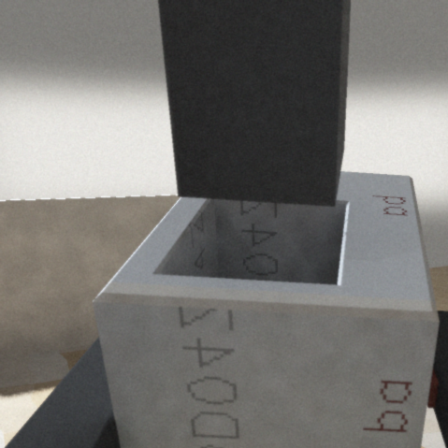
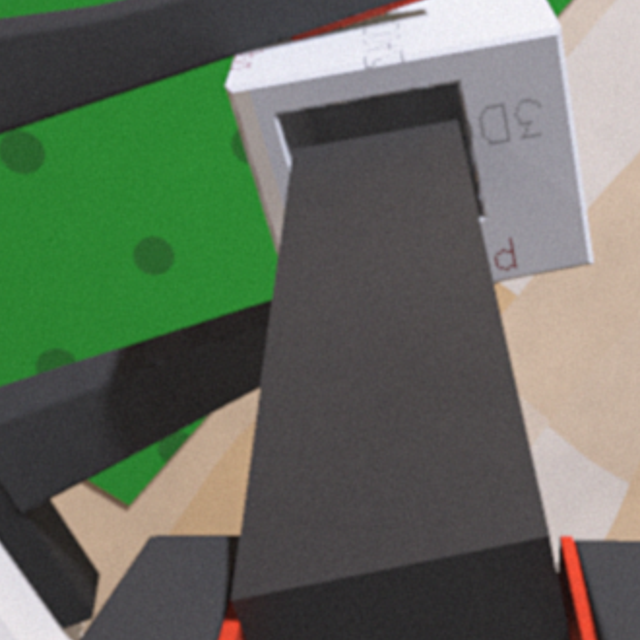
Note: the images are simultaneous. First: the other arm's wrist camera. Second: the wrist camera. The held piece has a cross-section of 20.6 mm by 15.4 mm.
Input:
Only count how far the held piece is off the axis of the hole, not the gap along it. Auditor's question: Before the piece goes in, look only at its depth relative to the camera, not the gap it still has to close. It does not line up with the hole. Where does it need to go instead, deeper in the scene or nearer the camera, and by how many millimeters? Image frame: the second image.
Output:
Nearer the camera, 1 mm
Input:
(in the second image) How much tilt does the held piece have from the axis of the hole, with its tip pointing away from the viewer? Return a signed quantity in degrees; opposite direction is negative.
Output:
0
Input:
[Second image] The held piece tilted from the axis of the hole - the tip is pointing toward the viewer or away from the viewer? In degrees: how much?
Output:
0°
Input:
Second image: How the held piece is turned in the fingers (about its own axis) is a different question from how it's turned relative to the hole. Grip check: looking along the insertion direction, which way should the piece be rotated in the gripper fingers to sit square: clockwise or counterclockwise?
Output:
Clockwise
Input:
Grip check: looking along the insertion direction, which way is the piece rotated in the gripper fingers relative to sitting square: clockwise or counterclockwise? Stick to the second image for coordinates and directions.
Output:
Counterclockwise
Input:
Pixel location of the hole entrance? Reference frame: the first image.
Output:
(266, 231)
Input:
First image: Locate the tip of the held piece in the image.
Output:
(272, 169)
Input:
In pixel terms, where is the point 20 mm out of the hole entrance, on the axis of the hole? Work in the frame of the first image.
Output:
(262, 53)
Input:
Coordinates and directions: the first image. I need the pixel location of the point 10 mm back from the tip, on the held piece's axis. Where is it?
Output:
(271, 77)
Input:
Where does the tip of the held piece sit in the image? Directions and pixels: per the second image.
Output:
(389, 194)
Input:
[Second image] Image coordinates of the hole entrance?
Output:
(384, 168)
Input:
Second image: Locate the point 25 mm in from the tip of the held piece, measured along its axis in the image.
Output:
(394, 275)
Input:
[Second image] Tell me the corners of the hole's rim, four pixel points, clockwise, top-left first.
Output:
(276, 115), (458, 82), (484, 217), (314, 249)
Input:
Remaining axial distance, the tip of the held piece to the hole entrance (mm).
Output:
8 mm
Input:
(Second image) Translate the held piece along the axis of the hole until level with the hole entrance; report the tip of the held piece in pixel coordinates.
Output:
(388, 174)
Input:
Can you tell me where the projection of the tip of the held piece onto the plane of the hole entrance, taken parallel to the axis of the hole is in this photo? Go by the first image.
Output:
(273, 231)
